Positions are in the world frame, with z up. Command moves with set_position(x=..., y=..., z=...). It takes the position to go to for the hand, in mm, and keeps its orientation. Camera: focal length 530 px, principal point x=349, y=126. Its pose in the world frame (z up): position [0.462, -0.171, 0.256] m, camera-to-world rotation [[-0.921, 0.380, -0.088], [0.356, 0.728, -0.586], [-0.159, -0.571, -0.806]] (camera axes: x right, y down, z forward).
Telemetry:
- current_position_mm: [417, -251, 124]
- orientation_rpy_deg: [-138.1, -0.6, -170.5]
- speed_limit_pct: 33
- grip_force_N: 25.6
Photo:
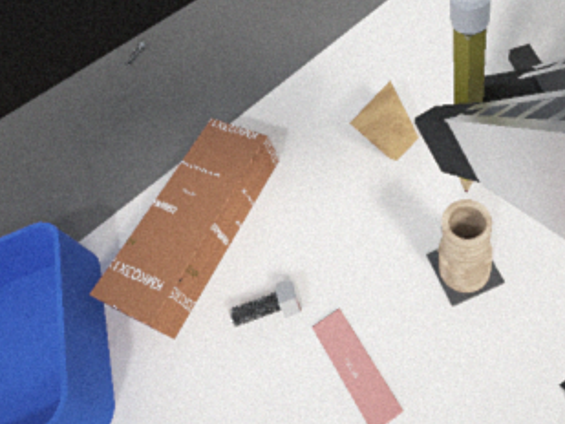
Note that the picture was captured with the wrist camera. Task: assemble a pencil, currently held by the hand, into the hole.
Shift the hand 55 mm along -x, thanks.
set_position(x=362, y=-251, z=124)
